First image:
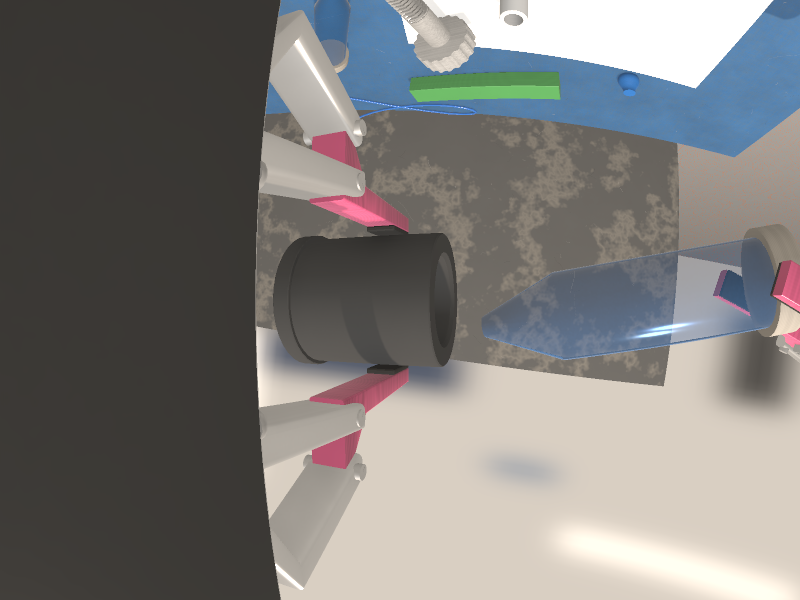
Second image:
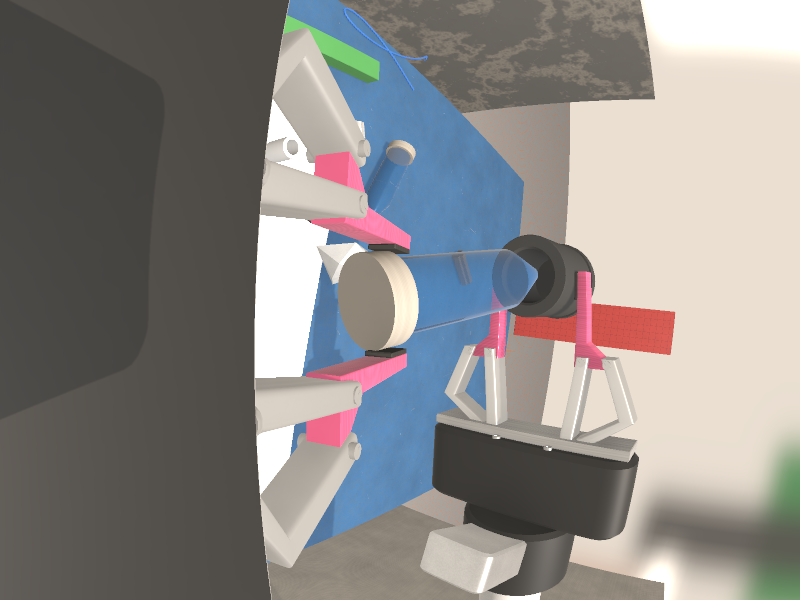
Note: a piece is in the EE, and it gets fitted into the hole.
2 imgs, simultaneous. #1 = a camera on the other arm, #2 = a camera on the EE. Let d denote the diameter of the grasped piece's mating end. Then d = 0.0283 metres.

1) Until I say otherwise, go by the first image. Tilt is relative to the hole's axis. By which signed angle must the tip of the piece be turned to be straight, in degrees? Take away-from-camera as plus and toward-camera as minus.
-9.6°
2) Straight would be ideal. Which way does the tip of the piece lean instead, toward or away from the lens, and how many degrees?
Away from the lens, 9.6°
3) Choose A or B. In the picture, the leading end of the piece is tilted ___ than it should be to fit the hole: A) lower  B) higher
A
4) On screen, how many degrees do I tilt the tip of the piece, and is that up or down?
8.4°, up
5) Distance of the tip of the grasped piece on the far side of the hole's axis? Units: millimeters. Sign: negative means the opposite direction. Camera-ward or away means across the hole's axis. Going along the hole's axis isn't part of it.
0
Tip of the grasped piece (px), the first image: (484, 326)
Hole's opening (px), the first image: (445, 299)
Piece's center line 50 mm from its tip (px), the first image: (634, 304)
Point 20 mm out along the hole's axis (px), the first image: (503, 299)
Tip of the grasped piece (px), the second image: (532, 274)
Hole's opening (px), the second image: (527, 275)
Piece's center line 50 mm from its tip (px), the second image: (468, 284)
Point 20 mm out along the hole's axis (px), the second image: (511, 272)
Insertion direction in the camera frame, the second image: [0.67, 0.02, 0.74]
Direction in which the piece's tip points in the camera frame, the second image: [0.77, -0.13, 0.62]
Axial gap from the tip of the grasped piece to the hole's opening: 14 mm
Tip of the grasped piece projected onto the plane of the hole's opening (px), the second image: (542, 276)
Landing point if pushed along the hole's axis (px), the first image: (445, 326)
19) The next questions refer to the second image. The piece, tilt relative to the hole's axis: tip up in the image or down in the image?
Up
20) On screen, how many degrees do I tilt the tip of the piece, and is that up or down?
10.5°, down
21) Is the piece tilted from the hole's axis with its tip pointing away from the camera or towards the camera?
Towards
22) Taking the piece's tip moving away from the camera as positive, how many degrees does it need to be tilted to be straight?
7.2°
